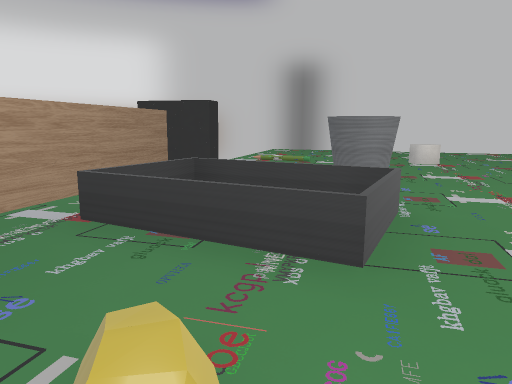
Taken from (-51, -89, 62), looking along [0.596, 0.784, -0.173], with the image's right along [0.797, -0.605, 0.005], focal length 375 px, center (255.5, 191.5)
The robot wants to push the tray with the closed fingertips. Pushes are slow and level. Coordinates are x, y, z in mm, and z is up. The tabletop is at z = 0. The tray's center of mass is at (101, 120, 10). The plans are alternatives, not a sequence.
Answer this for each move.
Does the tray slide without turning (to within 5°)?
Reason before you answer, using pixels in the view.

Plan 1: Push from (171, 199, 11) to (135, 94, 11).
Center of mass: (247, 202)
Path: (258, 179) to (309, 200)
Looking along the push, its line passes 41 mm left of the center of mass.
Pushing on the left turns it clockwise.
Answer: No.

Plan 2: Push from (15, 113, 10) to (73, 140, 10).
Center of mass: (247, 202)
Path: (128, 222) to (197, 202)
Looking along the push, its line passes 30 mm left of the center of mass.
Pushing on the left turns it clockwise.
Answer: No.

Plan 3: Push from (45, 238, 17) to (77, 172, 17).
Center of mass: (247, 202)
Path: (113, 179) to (182, 186)
The line of the push goes through the center of mass.
That leaves almost no lever to turn it.
Answer: Yes.

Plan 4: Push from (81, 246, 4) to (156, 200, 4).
Center of mass: (247, 202)
Path: (150, 188) to (245, 187)
Looking along the push, its line passes 97 mm left of the center of mass.
Pushing on the left turns it clockwise.
Answer: No.

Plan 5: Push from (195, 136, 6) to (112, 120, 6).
Center of mass: (247, 202)
Path: (322, 191) to (259, 206)
Looking along the push, its line passes 2 mm left of the center of mass.
That leaves almost no lever to turn it.
Answer: Yes.

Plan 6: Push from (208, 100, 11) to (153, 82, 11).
Center of mass: (247, 202)
Path: (365, 190) to (338, 200)
Looking along the push, its line passes 52 mm left of the center of mass.
Pushing on the left turns it clockwise.
Answer: No.
